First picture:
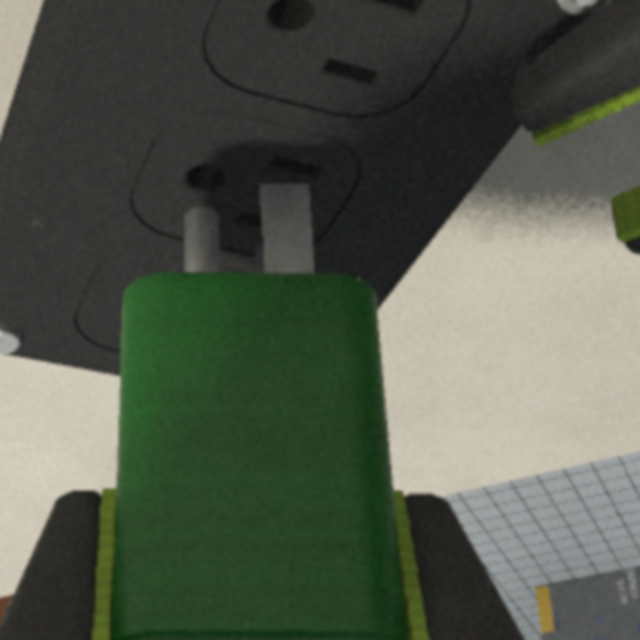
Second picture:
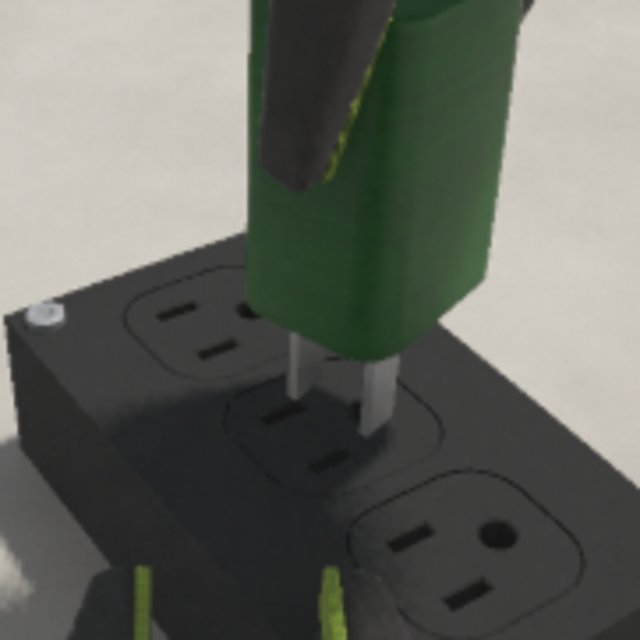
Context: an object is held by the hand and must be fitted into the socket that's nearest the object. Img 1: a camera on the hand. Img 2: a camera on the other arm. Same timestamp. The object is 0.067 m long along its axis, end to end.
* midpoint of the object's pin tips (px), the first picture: (244, 216)
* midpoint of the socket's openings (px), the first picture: (244, 188)
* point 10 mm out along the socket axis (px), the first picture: (245, 243)
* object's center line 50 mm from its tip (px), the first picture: (252, 542)
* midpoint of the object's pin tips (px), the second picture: (359, 390)
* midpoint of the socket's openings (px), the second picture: (333, 423)
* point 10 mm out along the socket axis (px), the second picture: (337, 372)
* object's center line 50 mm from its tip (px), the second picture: (384, 83)
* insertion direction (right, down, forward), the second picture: [0.01, 0.72, 0.69]
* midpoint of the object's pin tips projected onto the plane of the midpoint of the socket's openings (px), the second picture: (355, 433)
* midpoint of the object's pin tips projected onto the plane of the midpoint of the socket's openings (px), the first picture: (243, 170)

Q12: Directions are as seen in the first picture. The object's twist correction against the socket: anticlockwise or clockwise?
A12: The twist correction is clockwise.

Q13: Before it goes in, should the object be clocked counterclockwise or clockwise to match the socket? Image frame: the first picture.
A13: clockwise

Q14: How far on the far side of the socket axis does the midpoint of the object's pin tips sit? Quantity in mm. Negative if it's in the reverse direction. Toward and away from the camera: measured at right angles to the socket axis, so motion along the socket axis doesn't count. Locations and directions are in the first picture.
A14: -4

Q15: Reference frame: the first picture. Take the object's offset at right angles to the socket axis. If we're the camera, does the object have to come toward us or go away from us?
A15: away from us
